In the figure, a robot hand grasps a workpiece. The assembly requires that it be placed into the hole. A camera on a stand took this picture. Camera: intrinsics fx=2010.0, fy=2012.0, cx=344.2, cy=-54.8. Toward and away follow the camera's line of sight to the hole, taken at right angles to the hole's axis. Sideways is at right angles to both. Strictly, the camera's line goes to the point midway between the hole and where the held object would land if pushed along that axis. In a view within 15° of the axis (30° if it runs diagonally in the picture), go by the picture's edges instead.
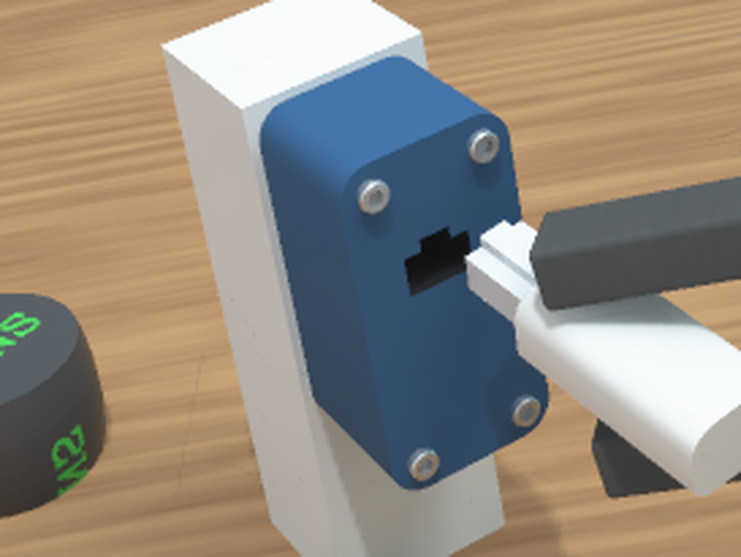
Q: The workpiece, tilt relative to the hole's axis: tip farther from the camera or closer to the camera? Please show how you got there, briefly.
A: Tip at (494, 253)
50 mm back along its center line: (729, 430)
If it were straight, that would be at (696, 405)
The difference has a component of 47.3 px farther from the camera
At about 4.81 px/mm, that's 47.3 / 4.81 = 9.8 mm
Its rear end leans asin(9.8 / 50) = 11° that way, so its tip points closer to the camera
Final answer: closer
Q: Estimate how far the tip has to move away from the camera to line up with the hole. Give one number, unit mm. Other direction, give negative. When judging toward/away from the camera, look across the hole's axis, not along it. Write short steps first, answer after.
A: Tip at (494, 253), hole at (439, 263)
Gap along the axis ≈ 7.3 mm
Pushed straight in, it lands at (469, 235)
Its miss has a component of 7.1 px farther from the camera
Scale that way ≈ 4.7 px/mm
Offset = 7.1 / 4.7 = 1.5 mm
Final answer: -1.5
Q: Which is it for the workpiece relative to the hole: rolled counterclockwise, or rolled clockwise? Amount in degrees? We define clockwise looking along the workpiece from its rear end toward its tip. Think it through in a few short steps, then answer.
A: Across its tip, its midline runs from (466, 272) to (521, 235)
Matched to the hole, that would run from (466, 270) to (522, 237)
So it's rolled about 3° counterclockwise
Final answer: 3 deg counterclockwise
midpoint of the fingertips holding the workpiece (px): (576, 355)
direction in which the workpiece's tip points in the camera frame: [-0.60, -0.39, 0.70]
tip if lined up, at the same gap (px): (463, 282)
